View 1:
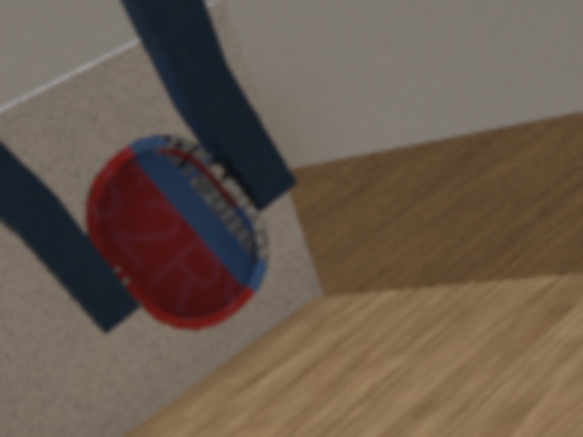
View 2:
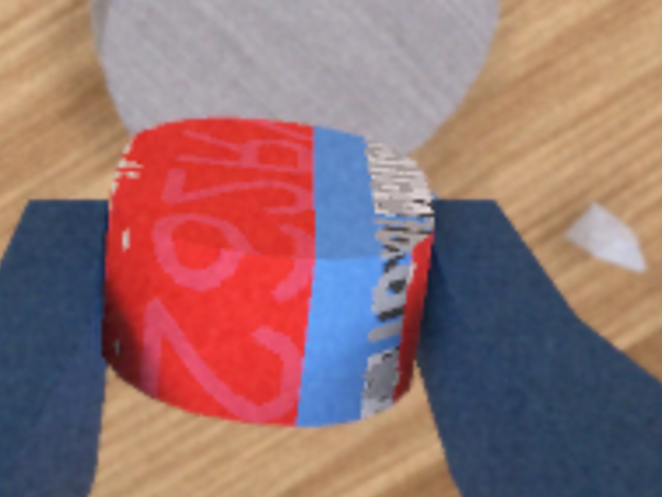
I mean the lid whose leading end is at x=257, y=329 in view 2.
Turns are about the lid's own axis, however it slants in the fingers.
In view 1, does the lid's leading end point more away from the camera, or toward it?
Toward
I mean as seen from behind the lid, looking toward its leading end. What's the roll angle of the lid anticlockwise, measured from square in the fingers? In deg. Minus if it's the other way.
-4
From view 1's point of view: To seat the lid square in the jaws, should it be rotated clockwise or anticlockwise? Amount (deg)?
Clockwise, 4°
